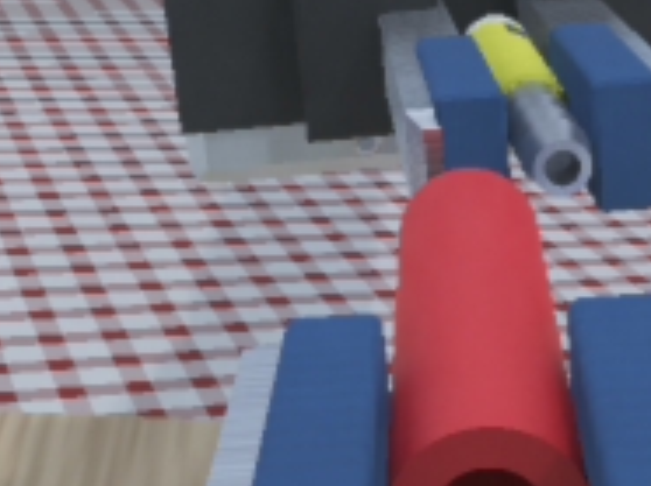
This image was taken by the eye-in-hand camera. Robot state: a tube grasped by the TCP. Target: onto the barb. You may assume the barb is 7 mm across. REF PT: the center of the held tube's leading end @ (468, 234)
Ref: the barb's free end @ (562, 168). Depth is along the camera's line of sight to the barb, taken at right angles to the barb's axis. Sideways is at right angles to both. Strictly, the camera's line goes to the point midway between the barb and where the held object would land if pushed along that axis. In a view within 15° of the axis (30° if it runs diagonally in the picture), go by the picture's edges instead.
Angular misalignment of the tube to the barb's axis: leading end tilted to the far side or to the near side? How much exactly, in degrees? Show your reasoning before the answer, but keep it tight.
Leading end at (468, 234)
50 mm back along its center line: (486, 485)
If it were straight, that would be at (541, 462)
The difference has a component of 0.2 px to the far side
At about 13.97 px/mm, that's 0.2 / 13.97 = 0.0 mm
Its tail end leans asin(0.0 / 50) = 0° that way
Answer: 0 deg

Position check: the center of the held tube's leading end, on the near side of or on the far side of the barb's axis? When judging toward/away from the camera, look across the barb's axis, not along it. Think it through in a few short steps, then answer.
Leading end at (468, 234), barb at (562, 168)
Gap along the axis ≈ 1.8 mm
Pushed straight on, it lands at (466, 228)
Its miss has a component of 16.1 px to the far side
Scale that way ≈ 10.22 px/mm
Offset = 16.1 / 10.22 = 1.6 mm
Answer: far side

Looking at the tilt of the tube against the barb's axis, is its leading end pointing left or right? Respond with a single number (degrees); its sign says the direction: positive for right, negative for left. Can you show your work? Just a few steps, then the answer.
Leading end at (468, 234)
50 mm back along its center line: (486, 485)
If it were straight, that would be at (541, 462)
The difference has a component of 59.4 px left
At about 15.48 px/mm, that's 59.4 / 15.48 = 3.8 mm
Its tail end leans asin(3.8 / 50) = 4° that way, so its leading end points right
Answer: 4
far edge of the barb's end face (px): (573, 193)
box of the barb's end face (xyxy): [533, 139, 591, 196]
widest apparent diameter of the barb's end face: 59 px
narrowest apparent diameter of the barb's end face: 55 px
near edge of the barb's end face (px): (551, 142)
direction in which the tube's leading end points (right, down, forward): [-0.01, -0.39, 0.92]
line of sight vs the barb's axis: 17 deg
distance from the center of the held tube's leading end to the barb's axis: 10.6 mm
